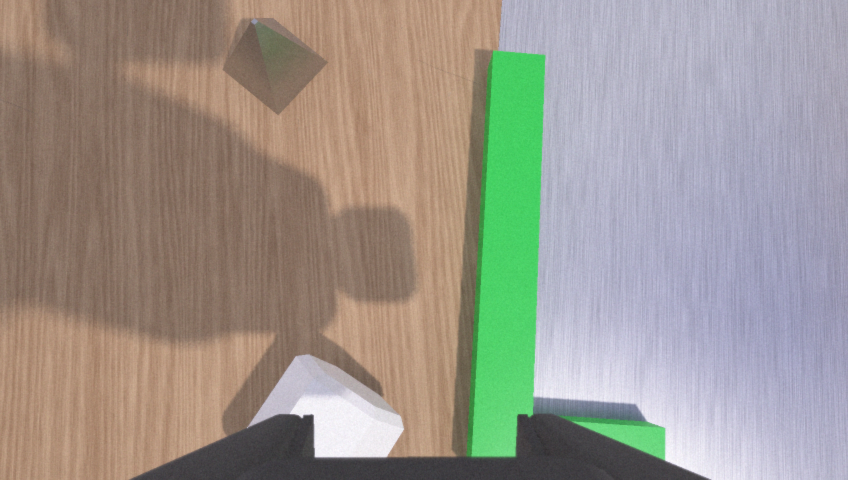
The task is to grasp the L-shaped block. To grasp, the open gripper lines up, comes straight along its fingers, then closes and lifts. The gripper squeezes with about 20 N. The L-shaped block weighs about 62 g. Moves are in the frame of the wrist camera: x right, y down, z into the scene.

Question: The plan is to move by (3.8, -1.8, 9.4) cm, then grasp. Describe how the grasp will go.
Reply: It's held firmly, and lifts cleanly.

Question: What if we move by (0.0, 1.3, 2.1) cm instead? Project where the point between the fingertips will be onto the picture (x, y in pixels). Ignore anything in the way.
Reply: (417, 457)

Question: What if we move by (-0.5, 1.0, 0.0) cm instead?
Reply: (391, 477)
